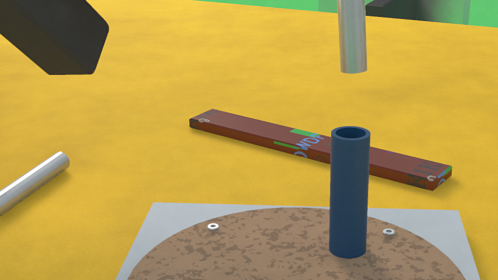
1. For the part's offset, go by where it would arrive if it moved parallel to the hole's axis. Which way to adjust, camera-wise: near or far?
Near.
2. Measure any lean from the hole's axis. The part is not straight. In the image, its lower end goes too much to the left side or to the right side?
right
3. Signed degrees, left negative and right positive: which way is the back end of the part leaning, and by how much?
-3.9°
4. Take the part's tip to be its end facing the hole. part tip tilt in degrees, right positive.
3.9
